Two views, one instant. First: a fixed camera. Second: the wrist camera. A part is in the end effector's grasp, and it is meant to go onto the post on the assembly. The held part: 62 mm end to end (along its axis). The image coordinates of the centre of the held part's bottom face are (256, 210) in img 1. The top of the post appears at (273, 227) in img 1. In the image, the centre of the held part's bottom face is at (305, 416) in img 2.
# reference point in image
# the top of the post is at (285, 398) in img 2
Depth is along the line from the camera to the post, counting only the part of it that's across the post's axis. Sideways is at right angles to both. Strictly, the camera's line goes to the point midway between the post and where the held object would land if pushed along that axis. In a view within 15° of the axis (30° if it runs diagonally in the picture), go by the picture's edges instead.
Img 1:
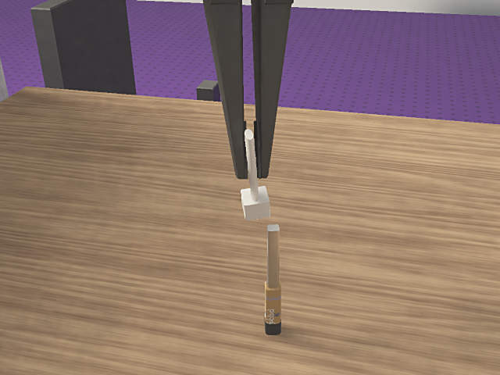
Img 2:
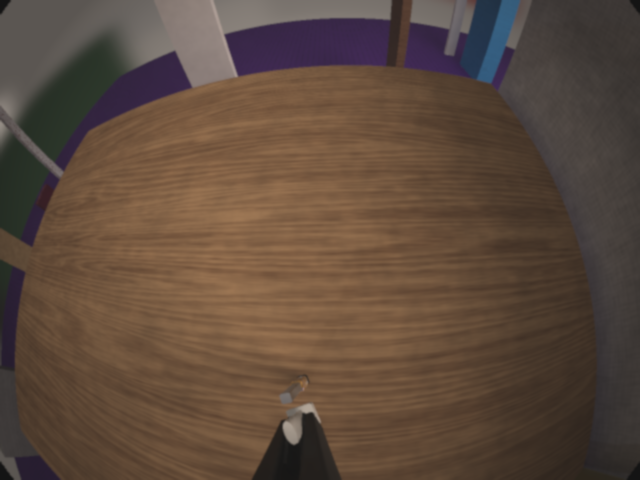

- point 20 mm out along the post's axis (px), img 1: (273, 201)

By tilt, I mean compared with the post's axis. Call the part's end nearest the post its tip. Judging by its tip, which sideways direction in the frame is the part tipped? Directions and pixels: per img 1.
Right

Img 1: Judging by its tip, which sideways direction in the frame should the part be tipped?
Left

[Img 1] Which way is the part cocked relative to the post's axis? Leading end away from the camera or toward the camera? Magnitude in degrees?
10° away
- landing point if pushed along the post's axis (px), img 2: (305, 414)

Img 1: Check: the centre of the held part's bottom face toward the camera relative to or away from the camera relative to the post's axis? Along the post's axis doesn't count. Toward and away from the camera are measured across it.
away

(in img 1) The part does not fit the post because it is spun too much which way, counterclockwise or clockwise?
counterclockwise

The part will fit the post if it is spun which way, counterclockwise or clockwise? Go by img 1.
clockwise
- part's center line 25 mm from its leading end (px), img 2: (300, 421)
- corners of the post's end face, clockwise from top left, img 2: (279, 394), (289, 392), (292, 402), (282, 404)
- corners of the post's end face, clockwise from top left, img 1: (266, 224), (278, 224), (279, 230), (267, 231)

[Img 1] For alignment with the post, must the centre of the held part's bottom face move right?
yes

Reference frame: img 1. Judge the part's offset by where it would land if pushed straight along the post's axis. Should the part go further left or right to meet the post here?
right
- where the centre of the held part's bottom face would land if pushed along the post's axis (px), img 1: (256, 216)
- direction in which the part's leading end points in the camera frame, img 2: [0.05, 0.56, 0.82]
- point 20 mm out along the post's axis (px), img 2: (279, 405)
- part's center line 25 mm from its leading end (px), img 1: (253, 181)
